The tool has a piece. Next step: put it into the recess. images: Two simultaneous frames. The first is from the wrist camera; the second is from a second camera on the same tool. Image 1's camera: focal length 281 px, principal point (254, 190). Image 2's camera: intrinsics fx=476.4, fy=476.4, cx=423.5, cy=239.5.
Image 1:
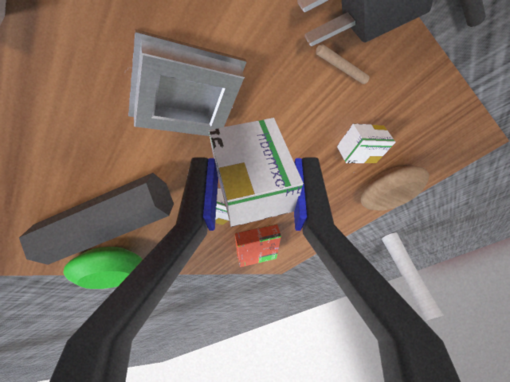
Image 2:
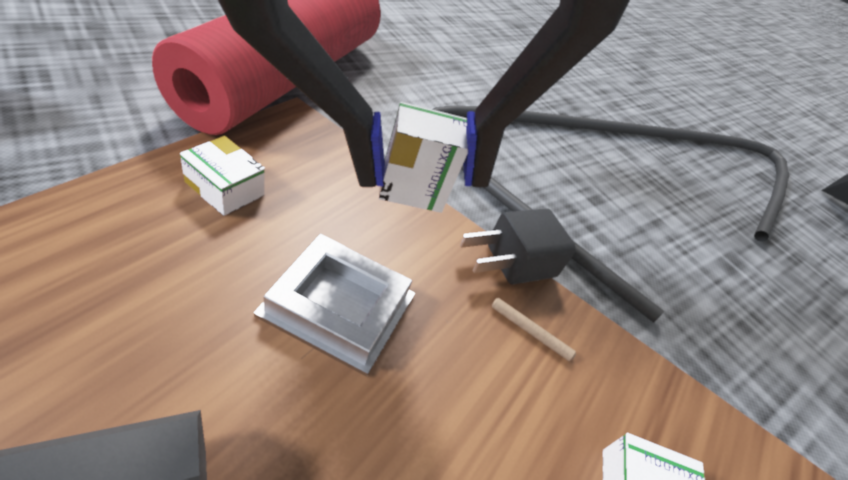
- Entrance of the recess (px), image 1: (187, 103)
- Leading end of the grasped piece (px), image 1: (242, 140)
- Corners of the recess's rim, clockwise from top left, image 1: (160, 76), (222, 89), (209, 125), (153, 116)
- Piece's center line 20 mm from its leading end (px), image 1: (261, 195)
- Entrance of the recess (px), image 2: (342, 287)
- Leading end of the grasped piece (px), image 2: (411, 190)
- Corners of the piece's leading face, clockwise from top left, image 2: (381, 168), (441, 181), (441, 213), (378, 199)
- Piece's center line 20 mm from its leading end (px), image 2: (429, 135)
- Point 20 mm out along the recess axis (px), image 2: (350, 247)
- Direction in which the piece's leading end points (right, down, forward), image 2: [-0.27, 0.65, 0.71]
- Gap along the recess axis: 36 mm
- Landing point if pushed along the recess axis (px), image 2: (388, 266)
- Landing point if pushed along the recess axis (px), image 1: (221, 70)

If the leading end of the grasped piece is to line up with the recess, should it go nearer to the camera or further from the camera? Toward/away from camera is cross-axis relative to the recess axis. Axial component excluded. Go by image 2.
Nearer

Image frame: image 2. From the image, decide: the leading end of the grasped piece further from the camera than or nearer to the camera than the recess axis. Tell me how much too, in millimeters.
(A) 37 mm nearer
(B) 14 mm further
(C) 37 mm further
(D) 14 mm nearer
B

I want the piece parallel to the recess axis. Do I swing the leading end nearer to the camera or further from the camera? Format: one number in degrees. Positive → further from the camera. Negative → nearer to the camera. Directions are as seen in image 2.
-1

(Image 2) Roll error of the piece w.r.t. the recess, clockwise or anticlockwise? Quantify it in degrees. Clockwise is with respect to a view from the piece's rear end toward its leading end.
Anticlockwise, 23°

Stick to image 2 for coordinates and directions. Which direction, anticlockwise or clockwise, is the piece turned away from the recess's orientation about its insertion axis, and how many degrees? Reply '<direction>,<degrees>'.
anticlockwise,23

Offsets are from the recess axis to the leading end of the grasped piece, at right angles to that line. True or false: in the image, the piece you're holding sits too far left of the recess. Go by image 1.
False

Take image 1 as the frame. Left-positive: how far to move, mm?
15 mm
